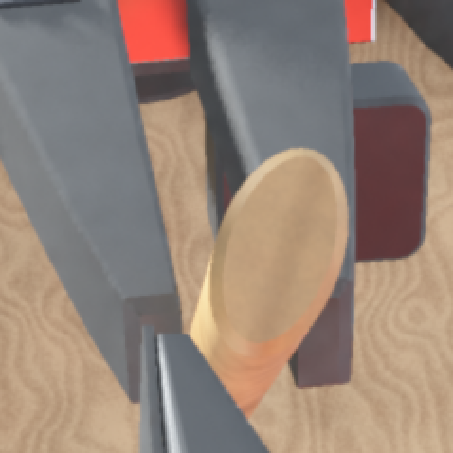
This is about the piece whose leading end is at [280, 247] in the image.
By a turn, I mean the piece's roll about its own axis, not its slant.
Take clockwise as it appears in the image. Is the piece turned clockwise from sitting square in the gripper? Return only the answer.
yes

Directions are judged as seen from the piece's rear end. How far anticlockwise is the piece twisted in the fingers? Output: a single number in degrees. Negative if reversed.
+25

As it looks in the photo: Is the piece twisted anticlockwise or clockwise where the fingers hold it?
clockwise

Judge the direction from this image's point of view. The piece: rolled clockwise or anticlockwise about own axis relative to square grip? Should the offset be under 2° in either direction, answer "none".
clockwise
